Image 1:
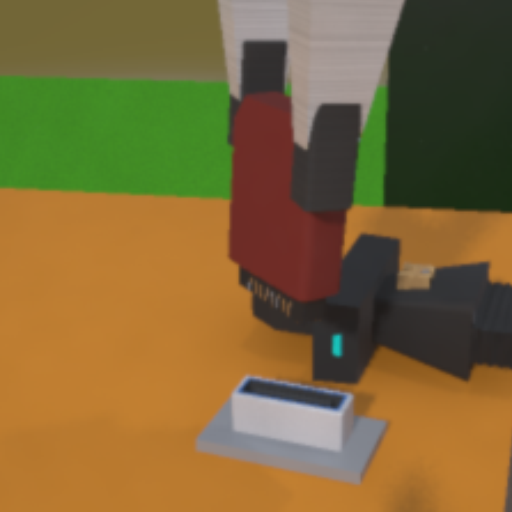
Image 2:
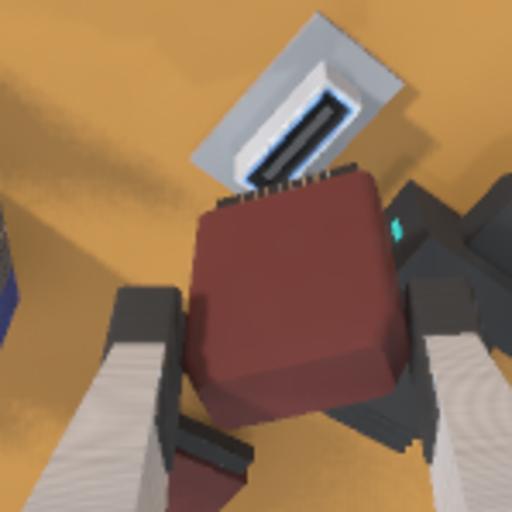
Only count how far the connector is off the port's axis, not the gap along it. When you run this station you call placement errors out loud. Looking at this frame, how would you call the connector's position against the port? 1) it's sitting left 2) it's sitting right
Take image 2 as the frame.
1
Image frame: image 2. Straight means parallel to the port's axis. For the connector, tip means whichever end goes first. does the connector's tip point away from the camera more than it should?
no
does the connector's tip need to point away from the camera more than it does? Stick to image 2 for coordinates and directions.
yes
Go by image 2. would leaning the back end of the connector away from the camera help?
no
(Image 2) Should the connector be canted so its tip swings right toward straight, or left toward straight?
Left
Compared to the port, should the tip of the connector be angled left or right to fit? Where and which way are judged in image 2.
Left.
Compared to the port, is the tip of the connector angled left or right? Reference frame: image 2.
Right.
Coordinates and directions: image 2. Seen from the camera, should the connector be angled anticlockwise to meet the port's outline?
Yes
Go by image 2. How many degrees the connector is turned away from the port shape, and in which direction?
32° clockwise
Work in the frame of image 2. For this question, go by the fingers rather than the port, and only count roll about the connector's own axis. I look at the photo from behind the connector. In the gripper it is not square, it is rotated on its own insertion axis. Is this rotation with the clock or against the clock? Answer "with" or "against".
against
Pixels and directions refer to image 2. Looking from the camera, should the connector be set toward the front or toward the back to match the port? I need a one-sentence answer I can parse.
It should be set toward the back.
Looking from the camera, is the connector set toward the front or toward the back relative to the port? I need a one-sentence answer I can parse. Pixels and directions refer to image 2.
It is set toward the front.
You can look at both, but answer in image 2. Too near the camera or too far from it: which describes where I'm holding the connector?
Too near the camera.
